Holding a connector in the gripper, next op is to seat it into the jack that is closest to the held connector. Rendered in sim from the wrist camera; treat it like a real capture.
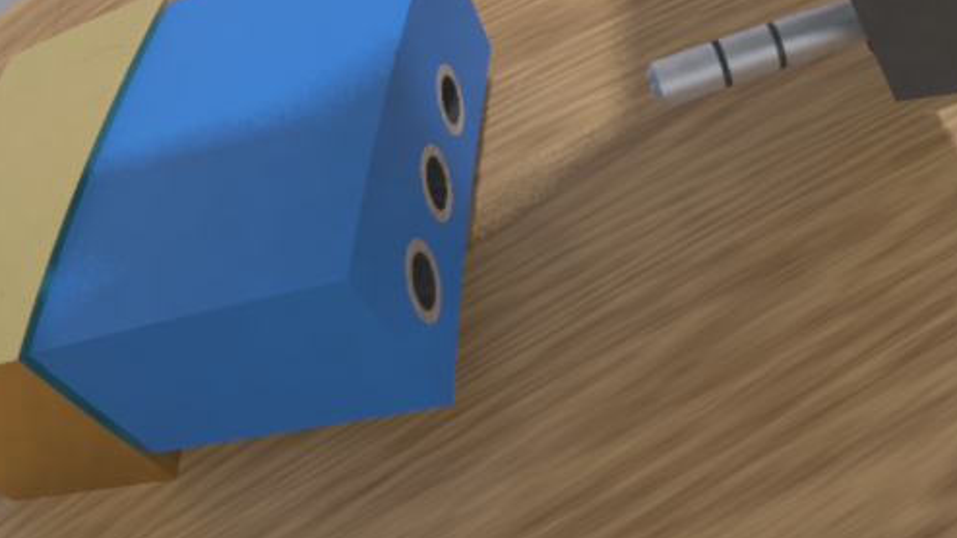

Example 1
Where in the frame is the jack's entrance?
(450, 99)
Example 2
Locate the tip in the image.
(652, 87)
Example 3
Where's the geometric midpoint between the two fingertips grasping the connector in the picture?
(909, 39)
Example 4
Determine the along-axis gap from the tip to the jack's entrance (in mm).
27.8 mm
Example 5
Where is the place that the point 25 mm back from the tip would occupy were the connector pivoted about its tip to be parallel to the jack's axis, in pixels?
(843, 56)
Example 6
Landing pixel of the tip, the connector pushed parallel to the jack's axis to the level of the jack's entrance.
(452, 129)
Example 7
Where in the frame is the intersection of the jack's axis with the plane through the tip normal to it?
(648, 58)
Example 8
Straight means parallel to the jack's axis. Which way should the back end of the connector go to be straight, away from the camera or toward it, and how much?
Toward the camera, 9 degrees.
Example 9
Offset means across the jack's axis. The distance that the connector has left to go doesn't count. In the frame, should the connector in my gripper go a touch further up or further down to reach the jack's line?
up
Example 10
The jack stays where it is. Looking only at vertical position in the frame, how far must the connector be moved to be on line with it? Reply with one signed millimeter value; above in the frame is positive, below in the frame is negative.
+3.9 mm
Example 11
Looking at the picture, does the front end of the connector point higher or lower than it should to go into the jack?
lower
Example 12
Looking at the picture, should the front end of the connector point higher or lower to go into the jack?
higher
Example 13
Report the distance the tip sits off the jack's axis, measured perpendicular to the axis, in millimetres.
4.1 mm
